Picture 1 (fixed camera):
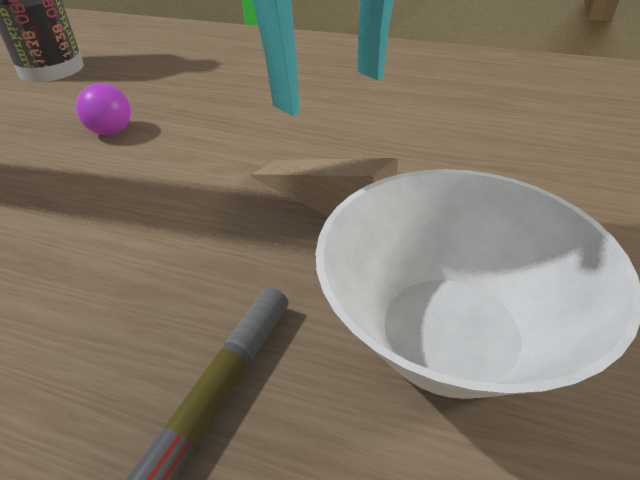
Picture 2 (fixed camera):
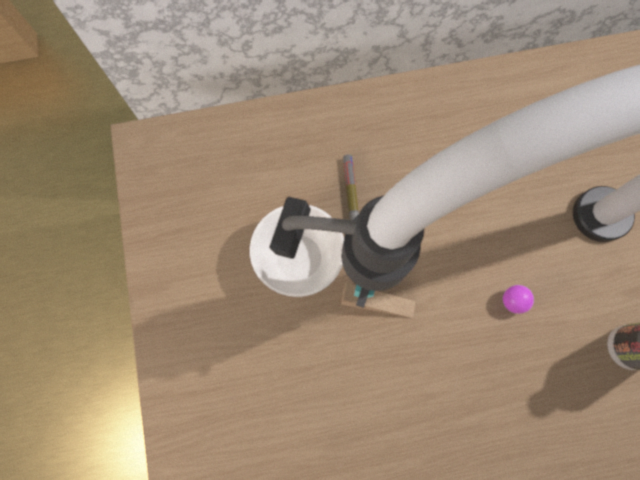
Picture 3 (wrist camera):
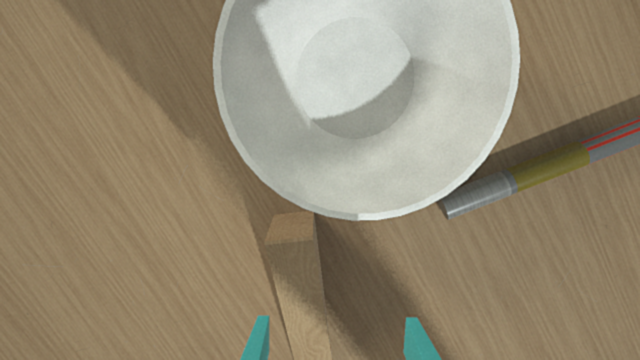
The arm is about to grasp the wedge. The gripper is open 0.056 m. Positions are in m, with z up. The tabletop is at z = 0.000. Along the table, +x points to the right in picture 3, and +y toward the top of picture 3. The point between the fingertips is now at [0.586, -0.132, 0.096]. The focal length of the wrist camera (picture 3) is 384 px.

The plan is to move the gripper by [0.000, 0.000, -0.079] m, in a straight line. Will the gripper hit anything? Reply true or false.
true

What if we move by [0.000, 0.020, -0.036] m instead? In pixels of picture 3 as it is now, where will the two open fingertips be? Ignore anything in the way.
[277, 252] and [390, 254]

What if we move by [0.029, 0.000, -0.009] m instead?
[338, 320] and [466, 322]

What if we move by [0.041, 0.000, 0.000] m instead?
[369, 333] and [504, 335]

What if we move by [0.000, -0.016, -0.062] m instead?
[283, 294] and [379, 296]

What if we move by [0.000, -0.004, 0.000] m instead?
[269, 341] and [404, 343]

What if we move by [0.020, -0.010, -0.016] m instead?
[317, 331] and [438, 332]
